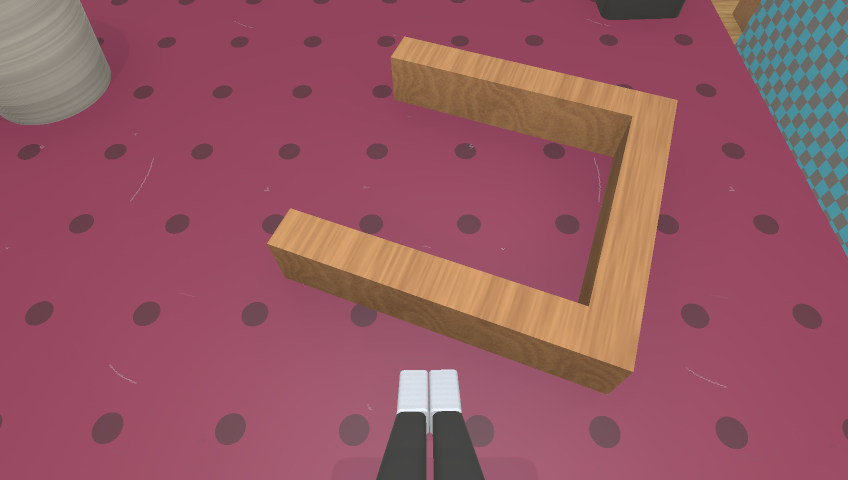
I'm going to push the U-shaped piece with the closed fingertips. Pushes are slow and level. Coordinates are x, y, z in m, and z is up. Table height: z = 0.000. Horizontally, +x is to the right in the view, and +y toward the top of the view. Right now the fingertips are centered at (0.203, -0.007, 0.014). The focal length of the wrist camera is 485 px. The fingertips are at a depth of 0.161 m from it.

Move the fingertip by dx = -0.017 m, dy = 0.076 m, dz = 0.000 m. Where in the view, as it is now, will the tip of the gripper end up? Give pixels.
(387, 200)

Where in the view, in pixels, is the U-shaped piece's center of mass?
(523, 195)

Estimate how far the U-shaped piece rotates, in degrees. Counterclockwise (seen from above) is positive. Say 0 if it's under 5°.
-25

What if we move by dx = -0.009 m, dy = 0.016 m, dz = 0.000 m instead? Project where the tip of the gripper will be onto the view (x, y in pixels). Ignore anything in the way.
(402, 335)
